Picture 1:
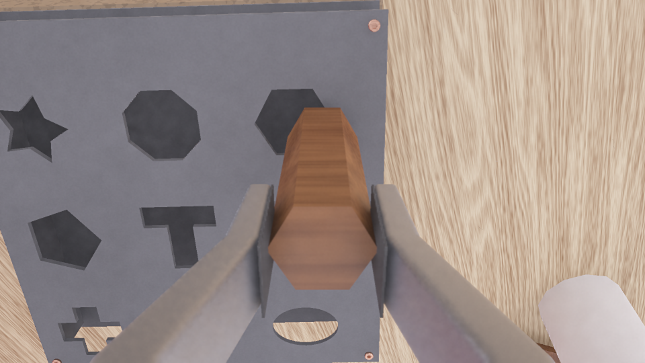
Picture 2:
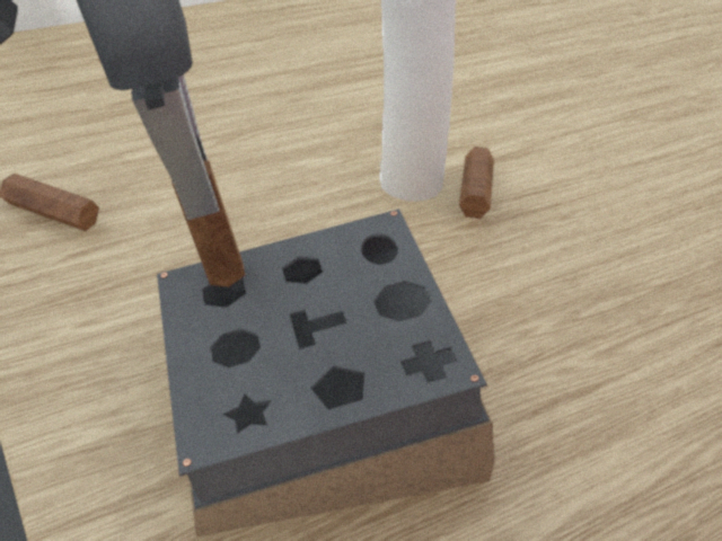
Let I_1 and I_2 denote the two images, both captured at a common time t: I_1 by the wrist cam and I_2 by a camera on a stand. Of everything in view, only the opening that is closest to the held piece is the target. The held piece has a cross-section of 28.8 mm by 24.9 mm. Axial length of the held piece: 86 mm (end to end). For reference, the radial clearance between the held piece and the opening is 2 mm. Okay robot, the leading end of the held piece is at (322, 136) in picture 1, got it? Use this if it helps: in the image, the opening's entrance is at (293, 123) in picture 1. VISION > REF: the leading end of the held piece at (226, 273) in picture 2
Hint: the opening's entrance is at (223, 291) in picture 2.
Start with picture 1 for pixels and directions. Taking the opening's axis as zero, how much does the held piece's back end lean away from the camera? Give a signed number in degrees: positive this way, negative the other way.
-1

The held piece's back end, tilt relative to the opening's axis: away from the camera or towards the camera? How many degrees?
Towards, 1°

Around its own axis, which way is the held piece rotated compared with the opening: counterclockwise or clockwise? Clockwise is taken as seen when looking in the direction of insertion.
Clockwise

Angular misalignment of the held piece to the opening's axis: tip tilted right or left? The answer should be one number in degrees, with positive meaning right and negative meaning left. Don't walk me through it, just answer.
0

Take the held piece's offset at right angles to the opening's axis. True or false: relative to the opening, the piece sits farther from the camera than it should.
True

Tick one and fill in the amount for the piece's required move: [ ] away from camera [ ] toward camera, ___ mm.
Toward camera, 3.3 mm

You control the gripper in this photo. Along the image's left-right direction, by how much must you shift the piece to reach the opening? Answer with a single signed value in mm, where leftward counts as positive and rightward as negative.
+12.3 mm
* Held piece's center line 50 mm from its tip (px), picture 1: (322, 189)
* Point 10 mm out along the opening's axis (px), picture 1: (292, 131)
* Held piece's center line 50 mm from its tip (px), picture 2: (206, 216)
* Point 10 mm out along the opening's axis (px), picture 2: (220, 280)
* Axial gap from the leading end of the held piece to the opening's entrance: 5.1 mm
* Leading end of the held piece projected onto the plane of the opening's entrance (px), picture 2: (228, 278)
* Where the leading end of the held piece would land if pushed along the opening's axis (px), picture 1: (322, 132)

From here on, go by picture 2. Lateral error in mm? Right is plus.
5.5 mm
